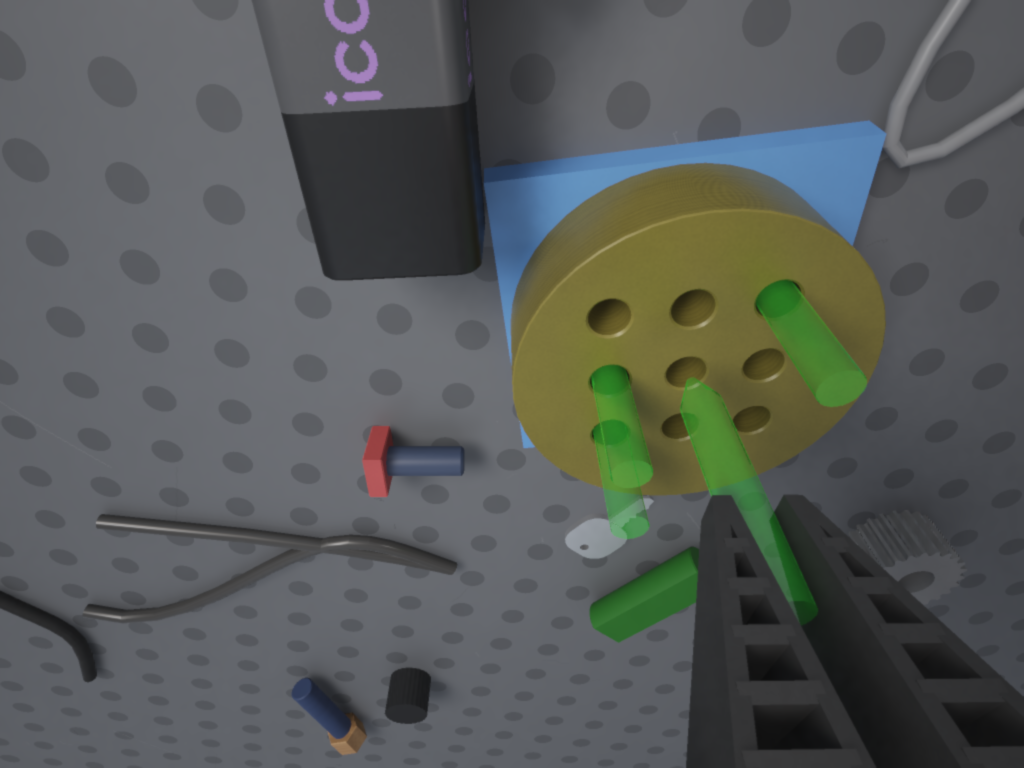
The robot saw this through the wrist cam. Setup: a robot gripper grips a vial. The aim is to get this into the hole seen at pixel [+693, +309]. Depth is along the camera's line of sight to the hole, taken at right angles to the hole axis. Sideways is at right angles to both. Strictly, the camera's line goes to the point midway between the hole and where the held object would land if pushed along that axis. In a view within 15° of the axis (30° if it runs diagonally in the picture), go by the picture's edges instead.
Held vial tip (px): (691, 381)
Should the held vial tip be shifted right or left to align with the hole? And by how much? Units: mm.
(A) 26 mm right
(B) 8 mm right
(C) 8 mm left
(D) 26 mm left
B
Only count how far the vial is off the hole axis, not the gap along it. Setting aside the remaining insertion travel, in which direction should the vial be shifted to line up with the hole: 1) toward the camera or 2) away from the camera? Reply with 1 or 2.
1
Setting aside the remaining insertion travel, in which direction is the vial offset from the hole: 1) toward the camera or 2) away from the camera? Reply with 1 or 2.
2
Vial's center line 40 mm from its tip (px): (742, 507)
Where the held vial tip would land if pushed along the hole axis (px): (678, 349)
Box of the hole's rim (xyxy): [671, 290, 716, 327]
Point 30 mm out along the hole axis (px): (729, 384)
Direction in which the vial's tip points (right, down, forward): [-0.02, -0.65, 0.76]
